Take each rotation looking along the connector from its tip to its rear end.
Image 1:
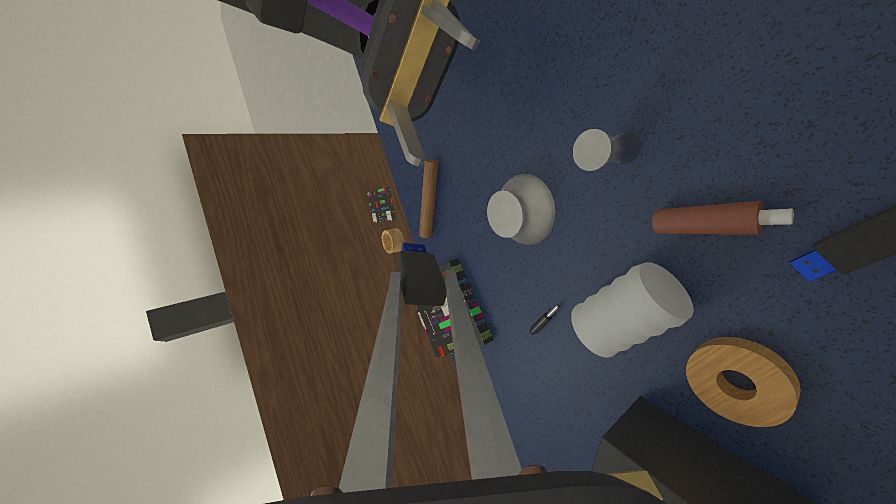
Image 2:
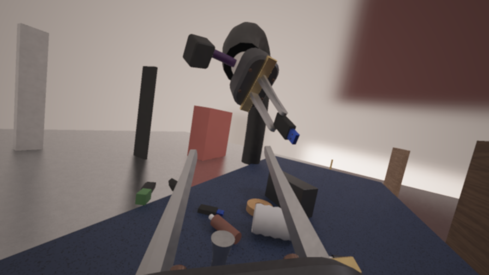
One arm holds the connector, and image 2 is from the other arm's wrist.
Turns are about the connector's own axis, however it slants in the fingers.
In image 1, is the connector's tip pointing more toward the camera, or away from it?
away
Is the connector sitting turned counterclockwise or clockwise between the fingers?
counterclockwise
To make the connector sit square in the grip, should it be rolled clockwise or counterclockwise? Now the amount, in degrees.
clockwise, 14°
